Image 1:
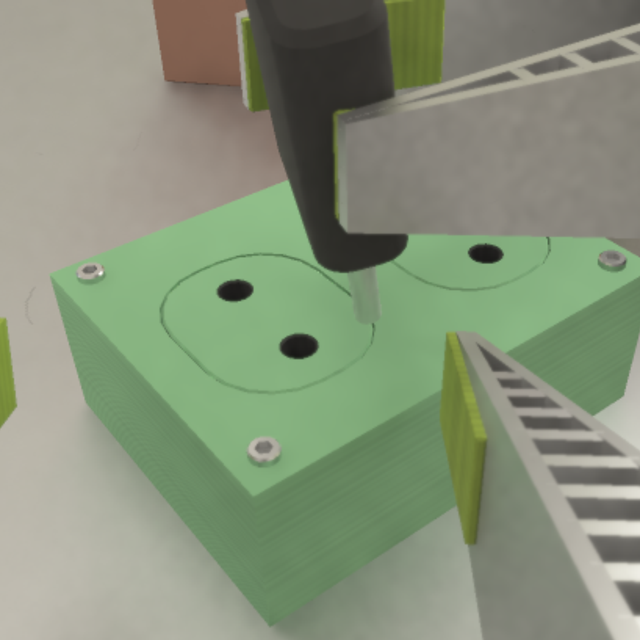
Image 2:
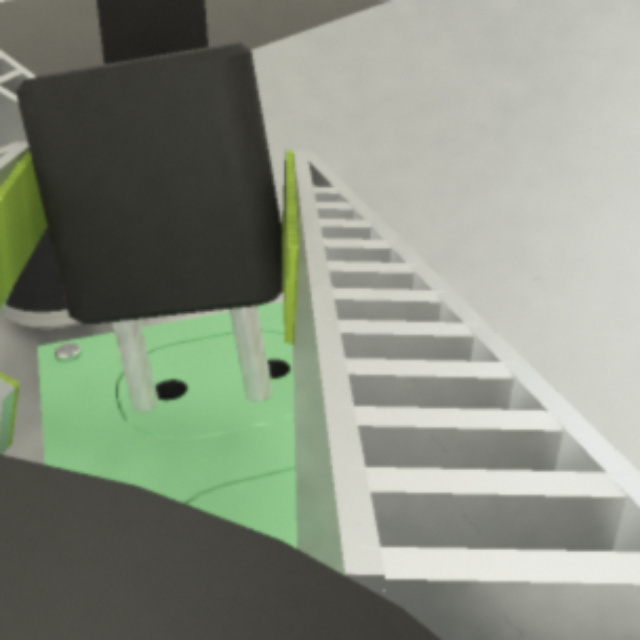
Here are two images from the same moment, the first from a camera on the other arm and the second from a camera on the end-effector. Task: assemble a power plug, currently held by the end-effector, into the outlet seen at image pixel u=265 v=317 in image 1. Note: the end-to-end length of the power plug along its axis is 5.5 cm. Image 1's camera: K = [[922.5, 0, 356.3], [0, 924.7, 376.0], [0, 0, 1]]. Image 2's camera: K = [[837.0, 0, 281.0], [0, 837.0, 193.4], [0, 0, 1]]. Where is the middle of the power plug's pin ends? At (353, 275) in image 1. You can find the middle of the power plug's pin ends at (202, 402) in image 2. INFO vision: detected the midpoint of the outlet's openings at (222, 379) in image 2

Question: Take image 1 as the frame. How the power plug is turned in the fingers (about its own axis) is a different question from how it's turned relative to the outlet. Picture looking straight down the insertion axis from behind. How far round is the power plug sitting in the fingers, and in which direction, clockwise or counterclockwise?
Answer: 9° clockwise
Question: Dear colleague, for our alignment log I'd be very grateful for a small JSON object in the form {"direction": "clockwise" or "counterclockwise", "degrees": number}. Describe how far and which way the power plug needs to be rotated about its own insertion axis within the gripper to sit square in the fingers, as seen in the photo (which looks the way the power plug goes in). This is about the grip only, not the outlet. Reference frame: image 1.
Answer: {"direction": "counterclockwise", "degrees": 9}
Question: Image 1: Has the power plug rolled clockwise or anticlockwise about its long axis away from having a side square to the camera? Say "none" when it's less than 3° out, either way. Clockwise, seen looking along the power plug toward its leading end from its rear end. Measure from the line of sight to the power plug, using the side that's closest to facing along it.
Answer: Anticlockwise
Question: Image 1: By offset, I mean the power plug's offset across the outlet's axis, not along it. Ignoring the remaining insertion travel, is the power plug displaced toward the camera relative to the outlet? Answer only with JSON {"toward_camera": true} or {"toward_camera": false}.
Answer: {"toward_camera": false}
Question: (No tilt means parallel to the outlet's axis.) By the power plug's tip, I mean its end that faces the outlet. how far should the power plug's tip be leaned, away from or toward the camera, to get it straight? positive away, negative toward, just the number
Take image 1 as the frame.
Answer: -10°
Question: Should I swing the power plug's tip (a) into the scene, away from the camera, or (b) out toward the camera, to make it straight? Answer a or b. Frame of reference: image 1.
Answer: b
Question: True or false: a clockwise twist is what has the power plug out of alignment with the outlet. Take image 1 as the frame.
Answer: True
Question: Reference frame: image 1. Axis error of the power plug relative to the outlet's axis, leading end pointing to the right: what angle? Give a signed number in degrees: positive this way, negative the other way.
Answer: 7
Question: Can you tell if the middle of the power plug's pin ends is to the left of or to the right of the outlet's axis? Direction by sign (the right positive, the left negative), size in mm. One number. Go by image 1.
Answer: 14.9
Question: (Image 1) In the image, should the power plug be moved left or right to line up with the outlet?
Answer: Left
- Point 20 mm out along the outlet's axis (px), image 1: (256, 213)
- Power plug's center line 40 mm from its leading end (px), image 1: (318, 63)
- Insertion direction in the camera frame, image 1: [0.01, 0.74, 0.67]
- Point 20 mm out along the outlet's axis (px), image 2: (215, 279)
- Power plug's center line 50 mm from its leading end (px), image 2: (138, 93)
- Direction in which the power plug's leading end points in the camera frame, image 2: [0.17, 0.96, 0.22]
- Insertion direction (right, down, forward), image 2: [0.04, 0.93, 0.37]
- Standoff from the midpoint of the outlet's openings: 5.8 mm
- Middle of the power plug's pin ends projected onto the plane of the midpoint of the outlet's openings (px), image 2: (204, 432)
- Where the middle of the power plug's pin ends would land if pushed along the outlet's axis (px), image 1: (353, 303)
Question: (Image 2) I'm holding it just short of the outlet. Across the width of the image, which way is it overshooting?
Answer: To the left.
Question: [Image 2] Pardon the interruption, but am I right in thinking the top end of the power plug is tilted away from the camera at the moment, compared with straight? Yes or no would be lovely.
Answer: Yes
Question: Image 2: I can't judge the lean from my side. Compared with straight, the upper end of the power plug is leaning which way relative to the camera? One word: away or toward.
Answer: away
